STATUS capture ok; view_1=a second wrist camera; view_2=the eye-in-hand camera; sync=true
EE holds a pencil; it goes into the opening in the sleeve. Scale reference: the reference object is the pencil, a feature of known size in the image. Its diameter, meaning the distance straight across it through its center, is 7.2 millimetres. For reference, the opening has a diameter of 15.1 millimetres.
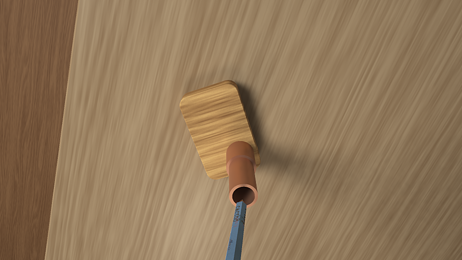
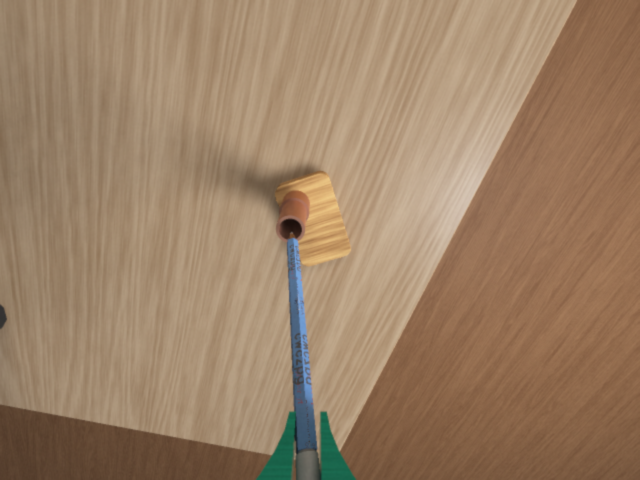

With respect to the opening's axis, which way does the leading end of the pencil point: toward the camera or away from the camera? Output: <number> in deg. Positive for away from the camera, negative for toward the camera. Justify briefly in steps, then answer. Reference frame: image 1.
If it were straight, the pencil would be seen about 35° from end-on
It's seen about 21° from end-on
Its tail end leans 35 - 21 = 14° toward the camera, so its leading end points away from the camera
So: 14
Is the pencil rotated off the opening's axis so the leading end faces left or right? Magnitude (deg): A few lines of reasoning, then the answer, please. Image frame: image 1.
Leading end at (242,200)
50 mm back along its center line: (236,236)
If it were straight, that would be at (246,258)
The difference has a component of 8.2 px left
At about 1.99 px/mm, that's 8.2 / 1.99 = 4.1 mm
Its tail end leans asin(4.1 / 50) = 5° that way, so its leading end points right
So: 5° right
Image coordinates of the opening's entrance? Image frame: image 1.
(243,196)
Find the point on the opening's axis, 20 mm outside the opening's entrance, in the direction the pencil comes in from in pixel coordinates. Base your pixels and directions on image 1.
(245,215)
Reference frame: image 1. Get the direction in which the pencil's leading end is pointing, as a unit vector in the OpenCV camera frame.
[0.09, -0.14, 0.99]
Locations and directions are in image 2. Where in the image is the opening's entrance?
(290,229)
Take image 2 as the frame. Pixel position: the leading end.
(291,232)
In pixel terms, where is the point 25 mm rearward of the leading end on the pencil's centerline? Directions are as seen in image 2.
(293,257)
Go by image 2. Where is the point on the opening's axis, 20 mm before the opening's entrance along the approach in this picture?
(287,241)
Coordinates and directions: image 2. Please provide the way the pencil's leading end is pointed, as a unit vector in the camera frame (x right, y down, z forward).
[-0.12, -0.60, 0.79]
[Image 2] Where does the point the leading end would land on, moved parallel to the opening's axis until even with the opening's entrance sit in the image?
(292,229)
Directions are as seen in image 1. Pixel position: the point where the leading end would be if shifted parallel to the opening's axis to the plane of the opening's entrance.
(241,196)
